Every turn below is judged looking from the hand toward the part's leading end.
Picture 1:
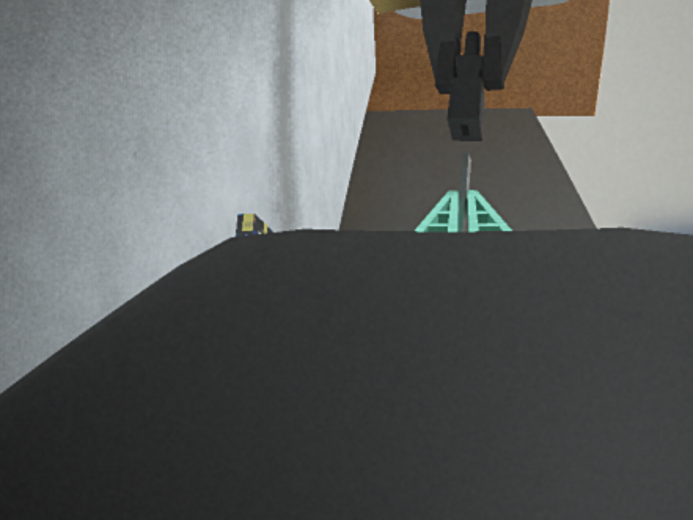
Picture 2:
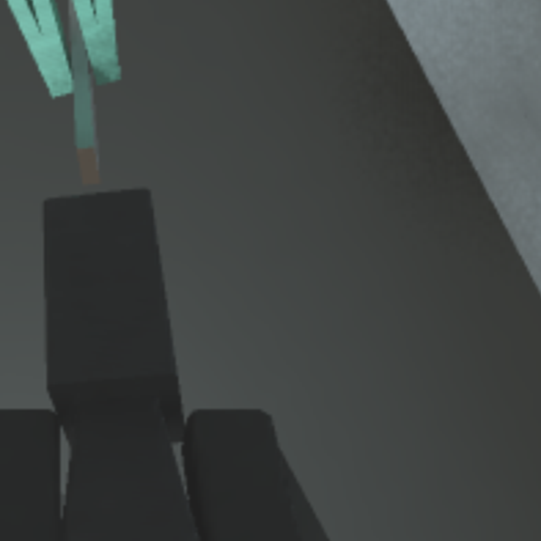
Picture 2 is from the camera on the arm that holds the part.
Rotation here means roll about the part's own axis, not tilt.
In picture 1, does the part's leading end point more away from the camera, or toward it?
Toward

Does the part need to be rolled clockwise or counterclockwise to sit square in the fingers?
Clockwise
